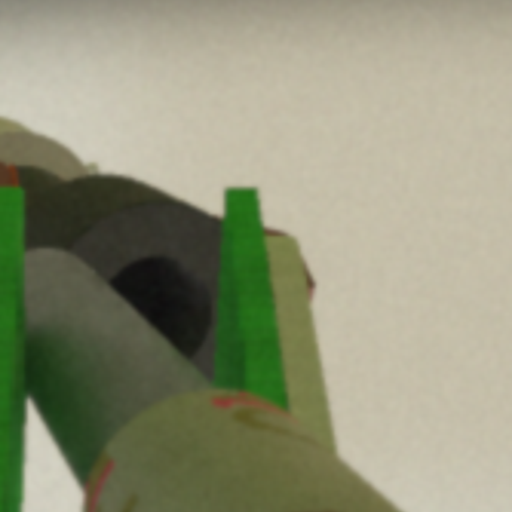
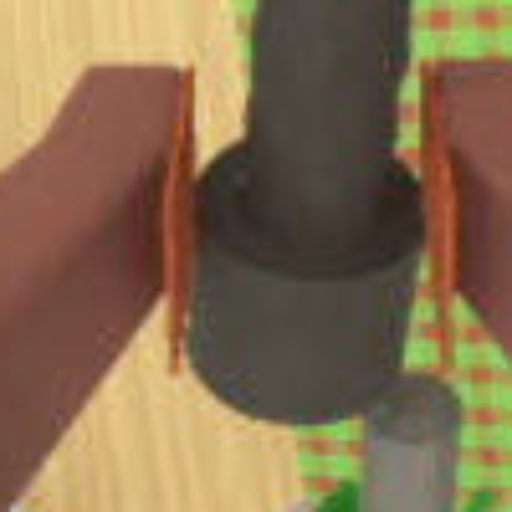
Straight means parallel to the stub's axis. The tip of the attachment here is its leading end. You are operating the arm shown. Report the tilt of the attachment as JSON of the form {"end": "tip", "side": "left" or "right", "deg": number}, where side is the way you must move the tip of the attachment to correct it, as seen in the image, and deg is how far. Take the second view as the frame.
{"end": "tip", "side": "right", "deg": 5}

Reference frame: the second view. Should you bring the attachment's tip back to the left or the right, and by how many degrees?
The right, 5°

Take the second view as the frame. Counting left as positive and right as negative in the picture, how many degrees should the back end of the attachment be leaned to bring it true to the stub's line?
5°

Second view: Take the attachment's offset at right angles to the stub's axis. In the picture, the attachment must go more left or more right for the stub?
More right

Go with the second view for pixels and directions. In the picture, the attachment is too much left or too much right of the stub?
Too much left

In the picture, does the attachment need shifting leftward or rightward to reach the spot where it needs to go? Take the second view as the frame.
It needs shifting rightward.
